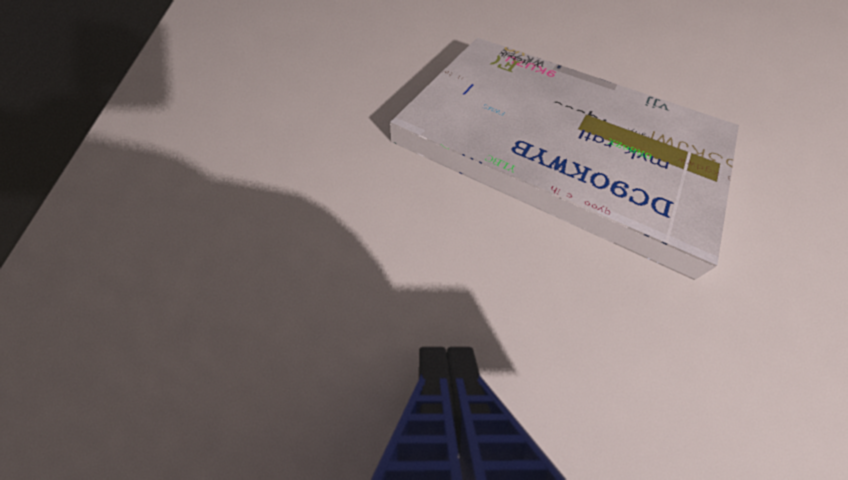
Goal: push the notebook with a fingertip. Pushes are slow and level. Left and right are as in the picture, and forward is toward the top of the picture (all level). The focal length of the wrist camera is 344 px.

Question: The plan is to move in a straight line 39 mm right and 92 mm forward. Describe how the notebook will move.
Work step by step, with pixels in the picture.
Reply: The push goes from (445, 362) to (524, 152).
In the picture, it goes mostly up.
The center of mass is at (563, 133).
The push's line passes left of the center of mass.
Pushing up, left of the center of mass, turns it clockwise.
Answer: It slides, and turns clockwise by about 5° (seen from above).

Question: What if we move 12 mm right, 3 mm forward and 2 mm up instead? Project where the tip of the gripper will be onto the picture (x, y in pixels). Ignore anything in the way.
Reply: (485, 351)

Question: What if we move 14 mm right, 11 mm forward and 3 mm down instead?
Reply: (485, 329)

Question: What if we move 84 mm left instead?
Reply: (164, 360)
